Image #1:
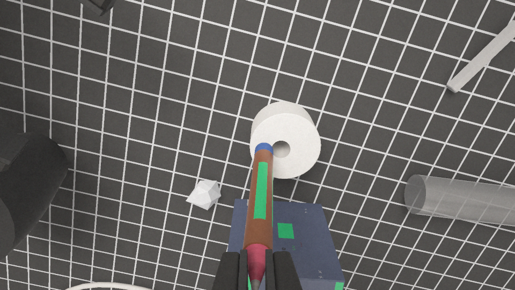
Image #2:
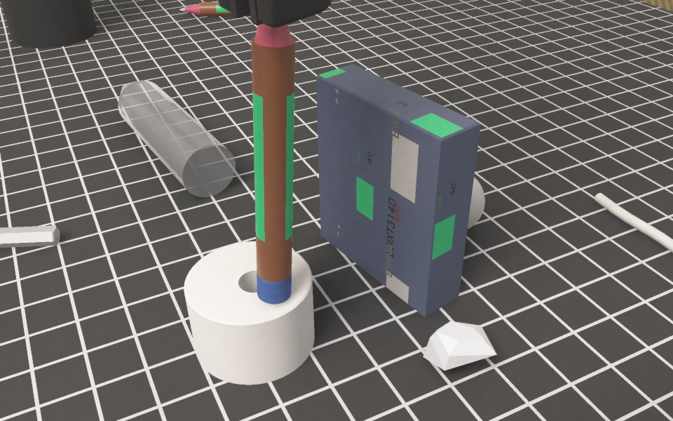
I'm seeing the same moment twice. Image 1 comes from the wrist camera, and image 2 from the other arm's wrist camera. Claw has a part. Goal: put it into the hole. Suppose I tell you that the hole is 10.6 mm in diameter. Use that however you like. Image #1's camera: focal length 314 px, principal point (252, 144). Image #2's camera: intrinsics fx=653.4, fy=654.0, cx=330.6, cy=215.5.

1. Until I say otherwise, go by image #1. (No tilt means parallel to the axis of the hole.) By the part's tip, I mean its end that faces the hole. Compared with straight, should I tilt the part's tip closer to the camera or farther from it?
Farther from the camera.
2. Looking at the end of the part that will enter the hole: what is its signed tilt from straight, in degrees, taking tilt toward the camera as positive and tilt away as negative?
3°
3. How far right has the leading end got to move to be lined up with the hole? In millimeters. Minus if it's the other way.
+9.3
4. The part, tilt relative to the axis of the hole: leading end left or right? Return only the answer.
right
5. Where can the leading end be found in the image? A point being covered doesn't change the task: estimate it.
(264, 150)
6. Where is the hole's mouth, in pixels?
(280, 149)
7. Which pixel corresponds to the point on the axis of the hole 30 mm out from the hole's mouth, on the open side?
(284, 174)
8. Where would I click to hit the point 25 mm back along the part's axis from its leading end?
(262, 172)
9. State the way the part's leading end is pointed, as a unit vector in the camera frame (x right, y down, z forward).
[0.06, -0.43, 0.90]
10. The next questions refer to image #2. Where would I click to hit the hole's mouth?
(255, 281)
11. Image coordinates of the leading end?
(274, 295)
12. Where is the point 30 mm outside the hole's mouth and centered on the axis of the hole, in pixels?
(246, 200)
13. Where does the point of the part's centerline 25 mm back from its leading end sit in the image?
(274, 227)
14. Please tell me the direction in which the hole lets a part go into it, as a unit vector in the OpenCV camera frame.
[0.02, 0.82, 0.57]
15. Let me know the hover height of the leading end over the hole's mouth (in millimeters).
0.4
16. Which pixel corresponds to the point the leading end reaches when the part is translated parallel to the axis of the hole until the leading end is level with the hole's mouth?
(274, 296)
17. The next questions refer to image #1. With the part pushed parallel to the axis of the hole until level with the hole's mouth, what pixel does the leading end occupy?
(264, 149)
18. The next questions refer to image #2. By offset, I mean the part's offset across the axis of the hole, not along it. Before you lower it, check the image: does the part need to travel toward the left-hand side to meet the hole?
Yes
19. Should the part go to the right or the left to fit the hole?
It should go to the left.
